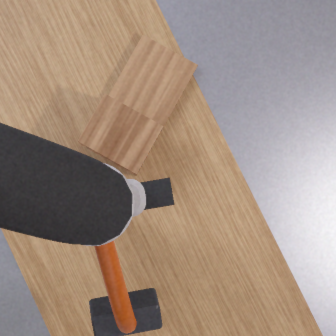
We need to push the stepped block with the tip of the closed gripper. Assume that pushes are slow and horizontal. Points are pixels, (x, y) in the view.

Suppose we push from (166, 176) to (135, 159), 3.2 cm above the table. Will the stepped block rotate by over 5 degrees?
Yes.
